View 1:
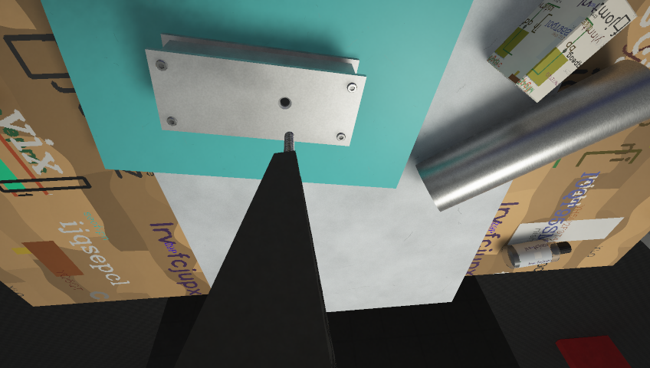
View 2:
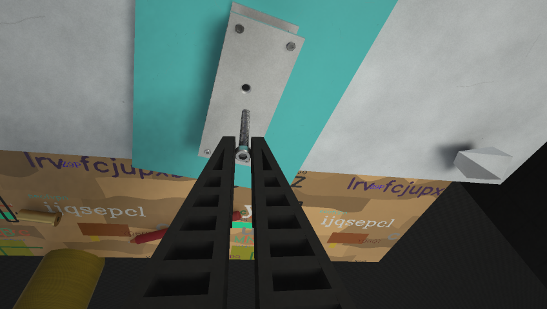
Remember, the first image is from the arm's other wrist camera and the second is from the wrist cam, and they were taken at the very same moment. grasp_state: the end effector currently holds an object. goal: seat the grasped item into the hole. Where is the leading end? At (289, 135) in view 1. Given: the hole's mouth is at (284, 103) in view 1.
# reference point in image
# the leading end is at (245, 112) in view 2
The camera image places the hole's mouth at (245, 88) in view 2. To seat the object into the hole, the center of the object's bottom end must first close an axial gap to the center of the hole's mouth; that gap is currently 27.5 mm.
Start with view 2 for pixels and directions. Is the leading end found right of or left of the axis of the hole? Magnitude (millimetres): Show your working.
Leading end at (245, 112), hole at (245, 88)
Gap along the axis ≈ 27.5 mm
Pushed straight in, it lands at (246, 84)
Its miss has a component of 0.3 px right
Scale that way ≈ 1.84 px/mm
Offset = 0.3 / 1.84 = 0.2 mm
Final answer: 0.2 mm right
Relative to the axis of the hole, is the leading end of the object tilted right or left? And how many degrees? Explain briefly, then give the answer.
Leading end at (245, 112)
30 mm back along its center line: (242, 154)
If it were straight, that would be at (245, 155)
The difference has a component of 2.9 px left
At about 2.64 px/mm, that's 2.9 / 2.64 = 1.1 mm
Its tail end leans asin(1.1 / 30) = 2° that way, so its leading end points right
Final answer: 2° right
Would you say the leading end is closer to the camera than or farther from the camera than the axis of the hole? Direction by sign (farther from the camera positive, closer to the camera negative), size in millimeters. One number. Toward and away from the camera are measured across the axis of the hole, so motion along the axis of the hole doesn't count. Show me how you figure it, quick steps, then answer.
View 2: leading end at (245, 112), hole at (245, 88)
View 1: leading end at (289, 135), hole at (284, 103)
Let g be the gap along the axis, d the offset away from view 2's camera, and s the offset to the right in view 2
s ≈ 0.1 mm
In view 2 it looks 10.6 mm out along the axis: 0.46 g + 0.89 d = 10.6
In view 1 it looks 2.3 mm across the axis (right is positive): -0.97 d + 0.24 s = 2.3
Solving: g = 27.6 mm, d = -2.3 mm
Final answer: -2.3
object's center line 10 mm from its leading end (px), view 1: (289, 149)
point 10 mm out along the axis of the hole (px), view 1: (284, 114)
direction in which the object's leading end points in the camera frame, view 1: [-0.07, -0.63, 0.77]
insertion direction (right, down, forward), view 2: [-0.07, -0.66, 0.75]
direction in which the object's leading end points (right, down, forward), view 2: [-0.04, -0.66, 0.75]
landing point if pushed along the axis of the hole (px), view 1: (289, 102)
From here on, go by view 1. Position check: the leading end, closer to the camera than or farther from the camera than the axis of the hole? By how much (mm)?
0.4 mm closer
